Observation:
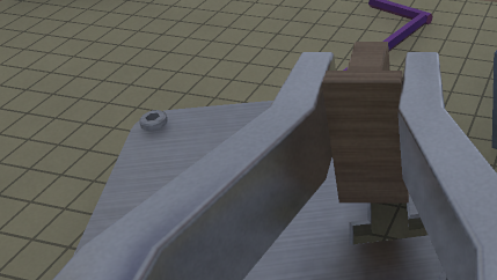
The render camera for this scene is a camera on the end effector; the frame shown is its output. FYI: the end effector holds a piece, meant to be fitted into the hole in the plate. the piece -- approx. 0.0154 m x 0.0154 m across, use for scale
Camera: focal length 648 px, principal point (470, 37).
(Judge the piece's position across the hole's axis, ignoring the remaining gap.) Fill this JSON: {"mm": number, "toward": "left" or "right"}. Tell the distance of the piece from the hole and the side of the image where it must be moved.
{"mm": 2, "toward": "right"}
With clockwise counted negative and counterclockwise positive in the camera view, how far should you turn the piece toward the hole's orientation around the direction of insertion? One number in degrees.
+9°
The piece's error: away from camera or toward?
Away from the camera.
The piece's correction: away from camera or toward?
Toward the camera.
